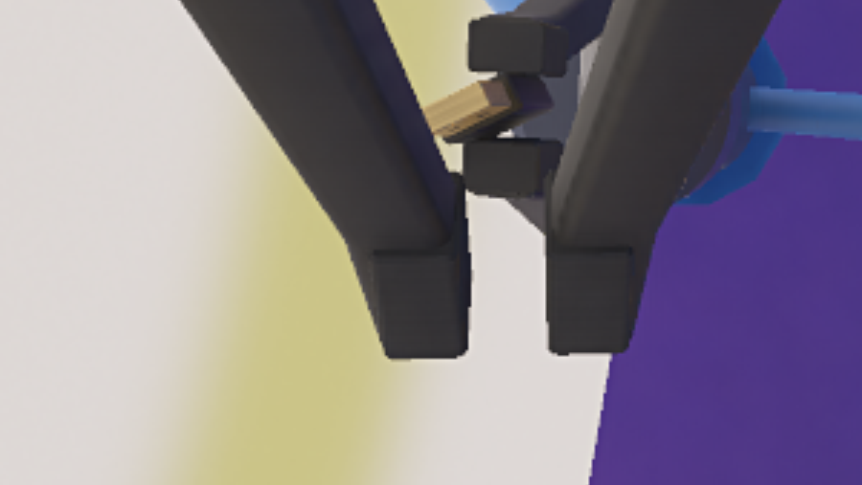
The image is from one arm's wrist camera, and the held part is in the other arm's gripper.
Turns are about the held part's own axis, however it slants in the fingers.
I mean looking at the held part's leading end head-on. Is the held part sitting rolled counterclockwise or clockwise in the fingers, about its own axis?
Counterclockwise
